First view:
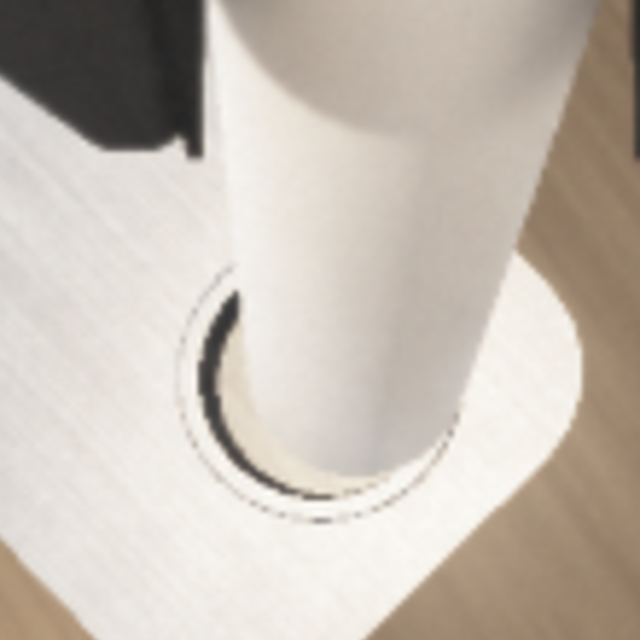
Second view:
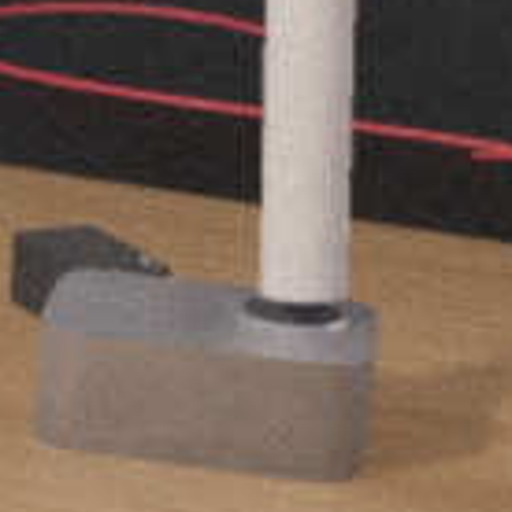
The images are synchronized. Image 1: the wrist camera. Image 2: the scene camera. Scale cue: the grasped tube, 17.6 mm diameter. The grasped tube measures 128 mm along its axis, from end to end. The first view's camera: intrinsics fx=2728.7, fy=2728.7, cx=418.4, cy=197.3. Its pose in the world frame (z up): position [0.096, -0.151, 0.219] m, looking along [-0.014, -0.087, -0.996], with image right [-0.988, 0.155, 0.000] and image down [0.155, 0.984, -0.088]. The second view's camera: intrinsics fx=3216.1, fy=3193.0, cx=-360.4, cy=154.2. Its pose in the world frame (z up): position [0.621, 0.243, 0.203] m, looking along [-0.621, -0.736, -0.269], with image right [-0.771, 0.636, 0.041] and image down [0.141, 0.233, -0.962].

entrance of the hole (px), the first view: (320, 377)
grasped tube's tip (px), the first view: (358, 368)
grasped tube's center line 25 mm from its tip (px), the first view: (365, 306)
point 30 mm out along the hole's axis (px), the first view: (304, 367)
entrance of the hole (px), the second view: (292, 310)
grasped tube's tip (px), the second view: (303, 295)
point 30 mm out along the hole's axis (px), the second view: (306, 173)
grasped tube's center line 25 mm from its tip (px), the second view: (306, 177)
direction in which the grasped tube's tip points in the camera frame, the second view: [0.00, 0.99, 0.12]
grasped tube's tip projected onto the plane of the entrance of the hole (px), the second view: (302, 308)
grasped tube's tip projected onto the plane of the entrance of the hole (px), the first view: (358, 369)
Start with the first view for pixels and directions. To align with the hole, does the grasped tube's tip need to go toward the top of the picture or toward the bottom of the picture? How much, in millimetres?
1 mm down
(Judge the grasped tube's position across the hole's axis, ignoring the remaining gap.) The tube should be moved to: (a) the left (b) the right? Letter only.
a
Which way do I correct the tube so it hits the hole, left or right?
left
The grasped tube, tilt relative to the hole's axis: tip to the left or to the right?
left
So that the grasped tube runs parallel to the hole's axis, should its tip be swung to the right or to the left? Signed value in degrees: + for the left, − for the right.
-2
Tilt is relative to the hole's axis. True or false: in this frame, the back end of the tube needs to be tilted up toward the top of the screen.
False
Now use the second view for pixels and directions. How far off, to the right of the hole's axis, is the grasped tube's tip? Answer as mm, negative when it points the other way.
2
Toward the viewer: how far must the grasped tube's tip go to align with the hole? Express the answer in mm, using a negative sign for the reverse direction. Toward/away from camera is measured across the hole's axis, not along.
3
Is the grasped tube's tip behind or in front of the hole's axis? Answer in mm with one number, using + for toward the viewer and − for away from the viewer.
-3
